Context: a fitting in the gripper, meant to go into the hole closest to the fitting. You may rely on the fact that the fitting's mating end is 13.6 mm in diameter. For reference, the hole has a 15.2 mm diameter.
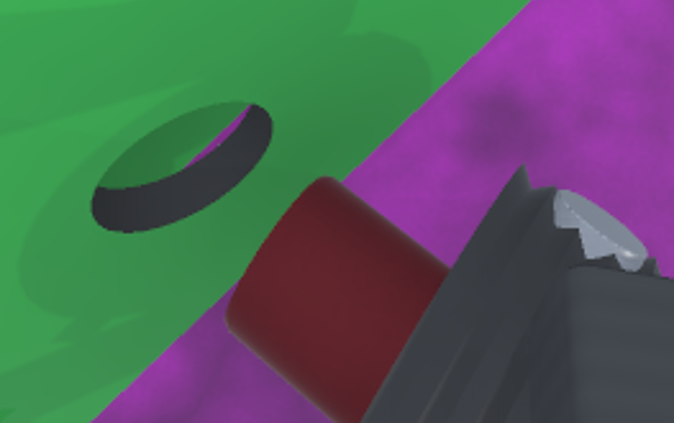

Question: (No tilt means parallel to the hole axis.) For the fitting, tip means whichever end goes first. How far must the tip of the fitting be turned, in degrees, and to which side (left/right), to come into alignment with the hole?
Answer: 25.5 degrees, right

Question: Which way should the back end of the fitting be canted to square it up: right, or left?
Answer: It should be canted left.

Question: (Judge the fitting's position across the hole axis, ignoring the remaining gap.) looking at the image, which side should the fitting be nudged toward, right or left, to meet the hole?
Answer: left

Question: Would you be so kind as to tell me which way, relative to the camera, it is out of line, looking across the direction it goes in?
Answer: Away from the camera

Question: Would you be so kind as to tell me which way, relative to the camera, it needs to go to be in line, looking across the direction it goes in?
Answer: Toward the camera

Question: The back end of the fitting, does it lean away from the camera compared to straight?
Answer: Yes

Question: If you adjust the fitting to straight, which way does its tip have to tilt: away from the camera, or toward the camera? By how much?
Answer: Away from the camera, 11.5 degrees
